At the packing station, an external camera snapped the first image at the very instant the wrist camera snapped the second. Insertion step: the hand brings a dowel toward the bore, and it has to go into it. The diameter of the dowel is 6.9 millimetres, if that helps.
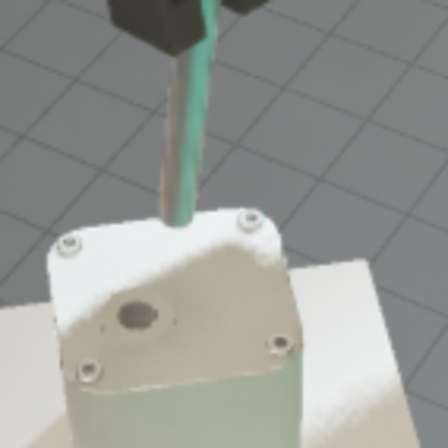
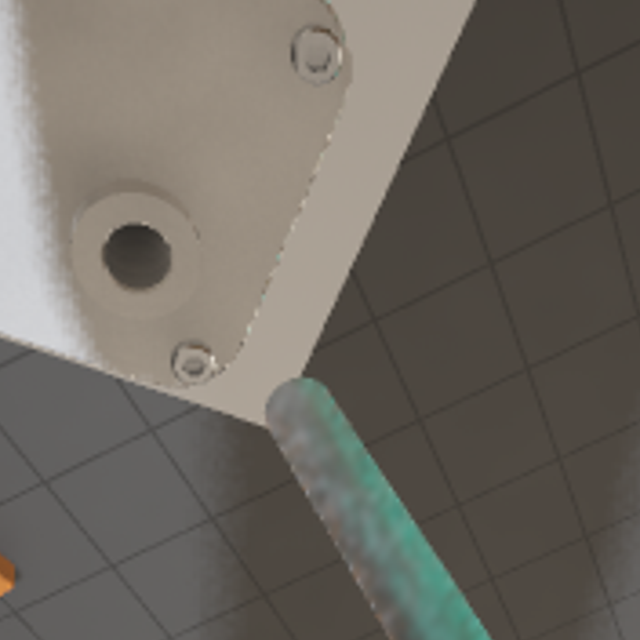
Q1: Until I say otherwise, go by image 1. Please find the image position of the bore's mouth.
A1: (137,314)
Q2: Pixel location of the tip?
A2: (175,214)
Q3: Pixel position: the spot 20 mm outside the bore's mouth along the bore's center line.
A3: (131,248)
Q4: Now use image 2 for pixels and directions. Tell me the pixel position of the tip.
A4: (298,410)
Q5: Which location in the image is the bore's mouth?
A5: (137,258)
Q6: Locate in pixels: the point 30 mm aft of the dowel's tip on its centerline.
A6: (411,594)
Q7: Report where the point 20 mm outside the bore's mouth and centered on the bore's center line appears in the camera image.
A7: (150,343)
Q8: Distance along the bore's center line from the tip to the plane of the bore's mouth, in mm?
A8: 39 mm
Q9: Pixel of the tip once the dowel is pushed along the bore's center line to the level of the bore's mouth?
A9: (247,232)
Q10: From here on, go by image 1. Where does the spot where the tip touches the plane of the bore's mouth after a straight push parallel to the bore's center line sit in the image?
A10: (183,349)
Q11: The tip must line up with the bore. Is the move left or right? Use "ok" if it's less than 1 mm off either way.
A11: left
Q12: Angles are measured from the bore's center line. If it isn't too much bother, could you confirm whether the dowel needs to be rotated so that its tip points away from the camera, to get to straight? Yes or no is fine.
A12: No
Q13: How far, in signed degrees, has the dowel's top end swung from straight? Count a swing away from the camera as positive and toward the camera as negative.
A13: -7.8°
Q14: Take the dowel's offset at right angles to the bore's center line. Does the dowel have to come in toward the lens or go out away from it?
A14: out
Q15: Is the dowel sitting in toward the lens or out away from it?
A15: in
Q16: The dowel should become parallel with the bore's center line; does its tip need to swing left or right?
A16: right
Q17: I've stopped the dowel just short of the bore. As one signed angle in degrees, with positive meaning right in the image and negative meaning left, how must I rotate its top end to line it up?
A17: -5.4°
